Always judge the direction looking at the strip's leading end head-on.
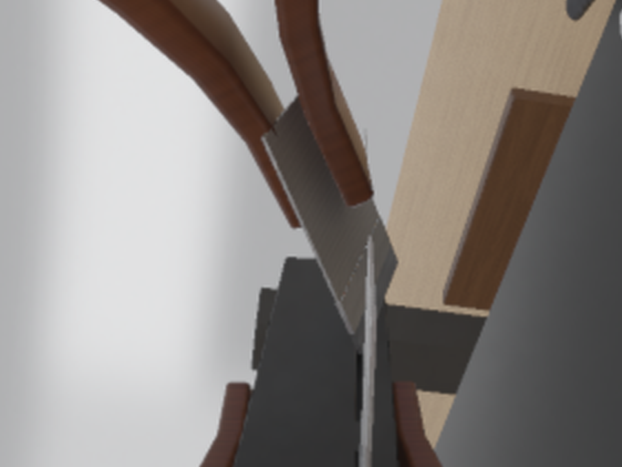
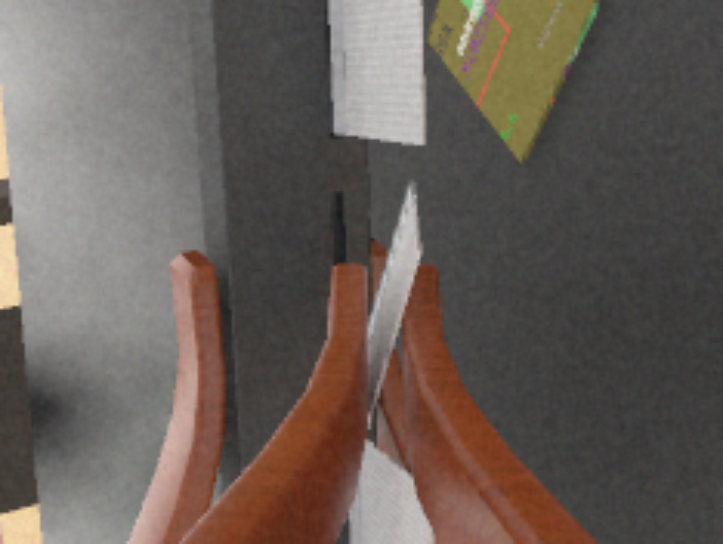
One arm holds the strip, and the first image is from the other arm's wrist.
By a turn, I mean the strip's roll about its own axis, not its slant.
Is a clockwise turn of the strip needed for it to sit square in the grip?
Yes
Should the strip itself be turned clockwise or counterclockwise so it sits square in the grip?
Clockwise
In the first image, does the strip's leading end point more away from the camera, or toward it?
Away
